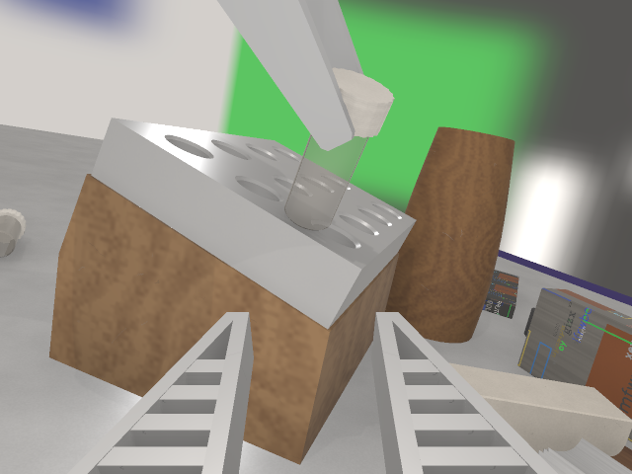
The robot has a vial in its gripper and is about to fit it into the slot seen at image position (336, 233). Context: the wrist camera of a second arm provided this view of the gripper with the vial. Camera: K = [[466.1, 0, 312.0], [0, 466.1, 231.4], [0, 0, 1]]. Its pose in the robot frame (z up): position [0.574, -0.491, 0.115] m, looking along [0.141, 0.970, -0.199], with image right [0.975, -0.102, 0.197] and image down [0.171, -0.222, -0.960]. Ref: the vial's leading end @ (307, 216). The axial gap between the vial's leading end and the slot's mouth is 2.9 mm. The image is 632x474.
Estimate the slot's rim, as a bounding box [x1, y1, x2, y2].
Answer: [314, 221, 357, 246]
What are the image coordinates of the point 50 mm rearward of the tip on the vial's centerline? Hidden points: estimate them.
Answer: (358, 88)
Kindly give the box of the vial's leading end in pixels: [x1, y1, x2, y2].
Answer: [286, 202, 328, 230]
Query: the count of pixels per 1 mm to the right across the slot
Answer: 2.6
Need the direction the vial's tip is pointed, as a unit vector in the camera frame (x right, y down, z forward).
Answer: [-0.32, 0.75, 0.58]
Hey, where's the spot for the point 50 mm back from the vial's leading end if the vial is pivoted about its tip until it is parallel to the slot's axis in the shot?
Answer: (372, 87)
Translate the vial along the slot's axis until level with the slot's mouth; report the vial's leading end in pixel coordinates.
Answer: (303, 222)
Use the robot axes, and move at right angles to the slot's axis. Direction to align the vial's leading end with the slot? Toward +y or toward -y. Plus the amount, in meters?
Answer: +y, 0.0048 m
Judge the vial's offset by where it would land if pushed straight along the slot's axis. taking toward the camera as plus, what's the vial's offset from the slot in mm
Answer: +7.6 mm
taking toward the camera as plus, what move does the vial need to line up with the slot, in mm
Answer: -7.6 mm
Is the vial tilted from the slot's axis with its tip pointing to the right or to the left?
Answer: Right
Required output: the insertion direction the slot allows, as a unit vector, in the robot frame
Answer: [-0.25, 0.12, -0.96]
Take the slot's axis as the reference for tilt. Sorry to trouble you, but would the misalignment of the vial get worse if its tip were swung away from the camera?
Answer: Yes
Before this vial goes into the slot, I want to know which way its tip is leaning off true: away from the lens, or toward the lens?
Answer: Away from the lens
